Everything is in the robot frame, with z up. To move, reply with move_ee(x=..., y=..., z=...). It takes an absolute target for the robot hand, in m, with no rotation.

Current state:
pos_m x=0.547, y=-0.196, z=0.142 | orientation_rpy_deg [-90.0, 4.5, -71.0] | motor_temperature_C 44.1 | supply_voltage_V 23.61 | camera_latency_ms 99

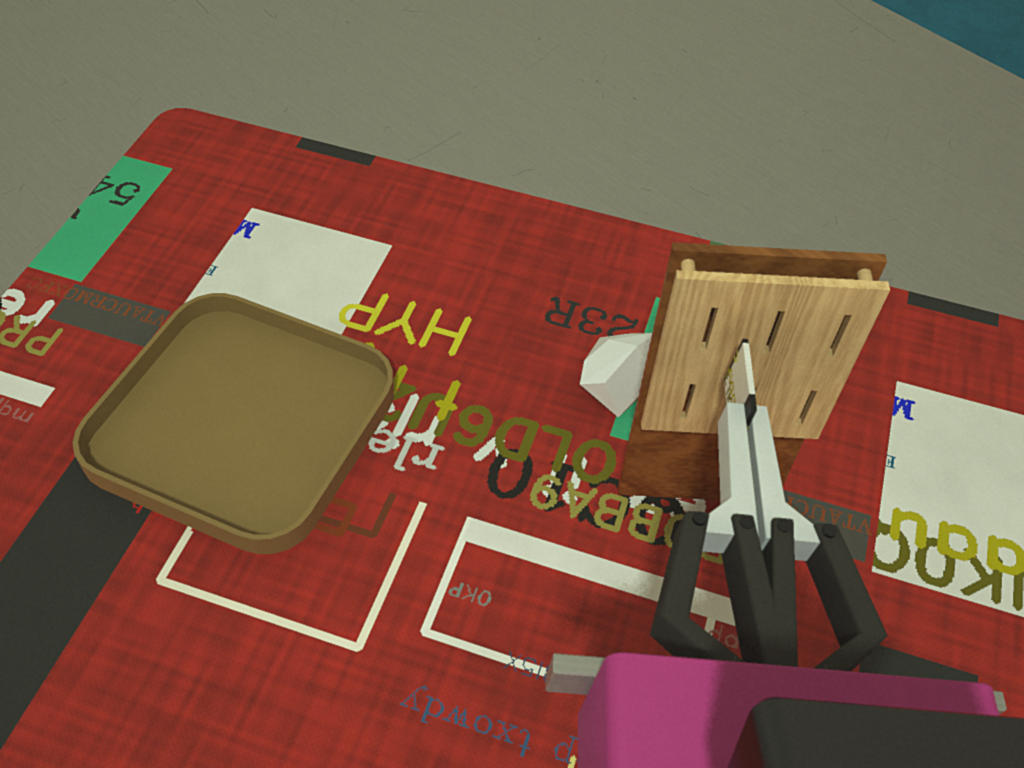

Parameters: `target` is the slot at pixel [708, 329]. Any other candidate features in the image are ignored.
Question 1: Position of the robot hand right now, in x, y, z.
x=0.547, y=-0.196, z=0.142

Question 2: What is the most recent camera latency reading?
99 ms
